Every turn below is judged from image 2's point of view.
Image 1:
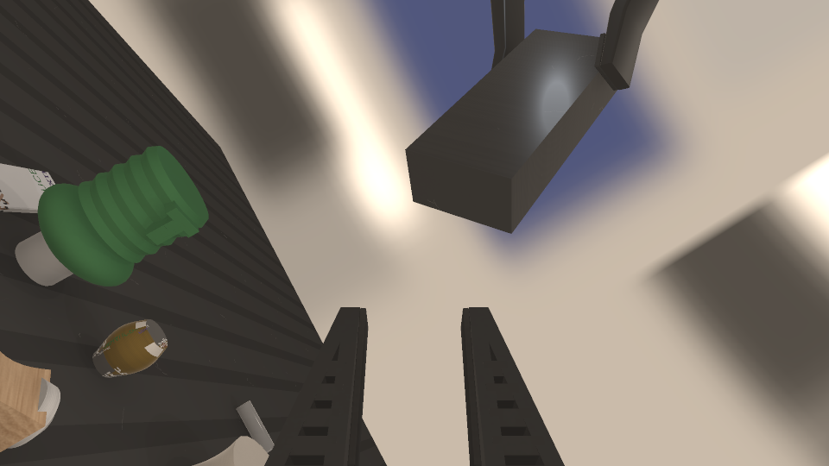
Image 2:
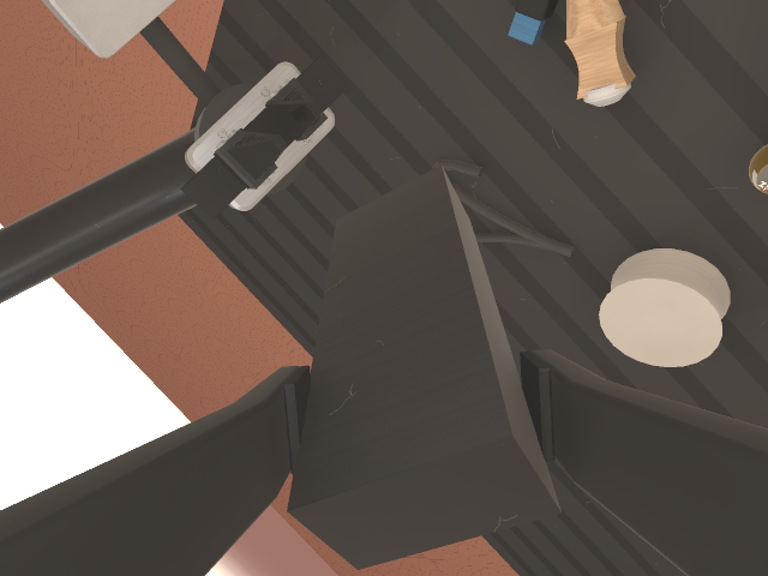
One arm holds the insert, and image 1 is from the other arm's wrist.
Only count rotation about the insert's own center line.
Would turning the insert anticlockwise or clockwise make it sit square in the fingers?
Clockwise
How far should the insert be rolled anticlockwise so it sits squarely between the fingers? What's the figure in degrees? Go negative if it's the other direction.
-24
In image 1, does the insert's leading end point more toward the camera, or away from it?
Toward
